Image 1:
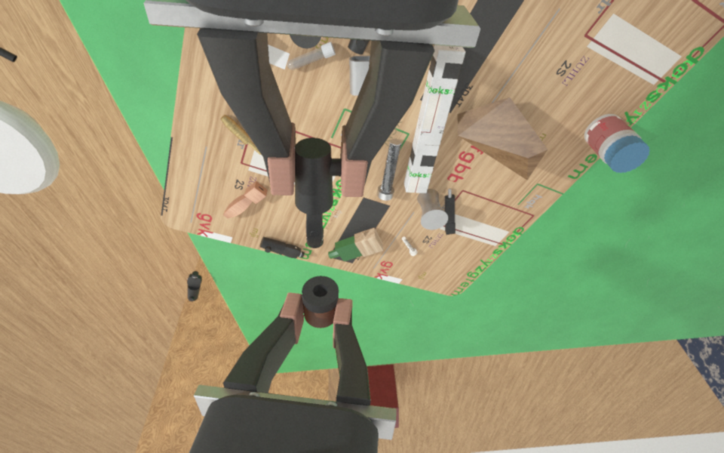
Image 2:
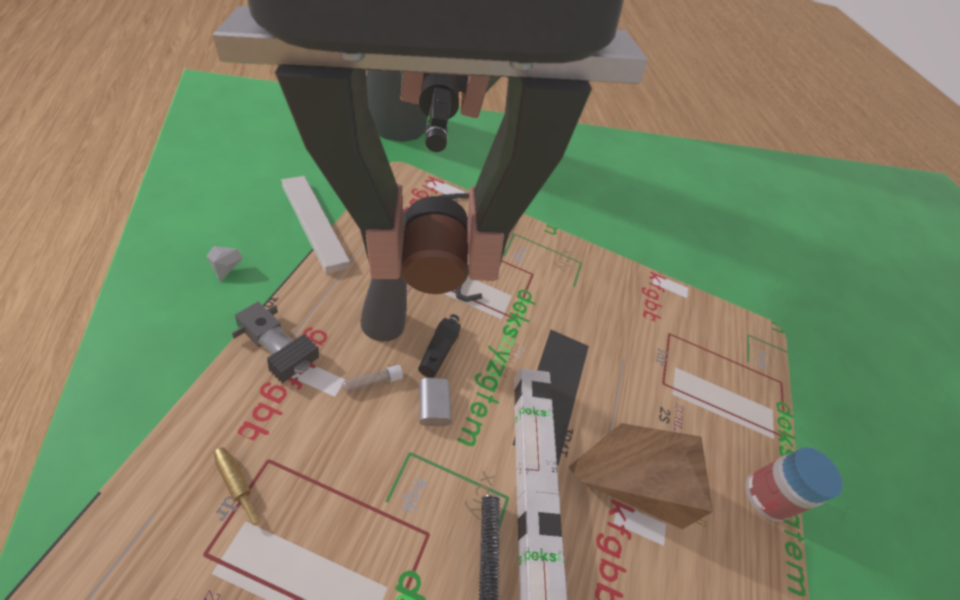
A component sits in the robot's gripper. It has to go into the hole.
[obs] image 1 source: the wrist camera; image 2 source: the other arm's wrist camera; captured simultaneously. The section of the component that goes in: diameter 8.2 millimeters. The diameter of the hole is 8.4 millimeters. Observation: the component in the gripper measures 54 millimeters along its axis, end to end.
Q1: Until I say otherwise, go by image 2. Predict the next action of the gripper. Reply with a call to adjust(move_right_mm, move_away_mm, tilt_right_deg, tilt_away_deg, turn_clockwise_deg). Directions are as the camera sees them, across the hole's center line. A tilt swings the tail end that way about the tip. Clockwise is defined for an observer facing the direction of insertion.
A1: adjust(1.7, 0.3, -1, 1, 0)
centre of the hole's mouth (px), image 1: (320, 290)
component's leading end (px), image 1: (315, 242)
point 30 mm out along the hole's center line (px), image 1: (319, 255)
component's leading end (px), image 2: (435, 143)
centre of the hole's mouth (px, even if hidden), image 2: (436, 219)
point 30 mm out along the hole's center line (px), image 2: (439, 162)
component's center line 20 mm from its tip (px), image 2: (438, 112)
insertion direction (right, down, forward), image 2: [0.02, 0.80, -0.60]
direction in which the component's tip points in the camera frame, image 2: [0.00, 0.80, -0.60]
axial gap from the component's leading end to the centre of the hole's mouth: 40.3 mm
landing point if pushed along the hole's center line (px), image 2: (431, 218)
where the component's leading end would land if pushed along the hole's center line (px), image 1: (317, 290)
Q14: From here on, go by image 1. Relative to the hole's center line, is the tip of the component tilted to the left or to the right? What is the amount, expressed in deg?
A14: 1° left
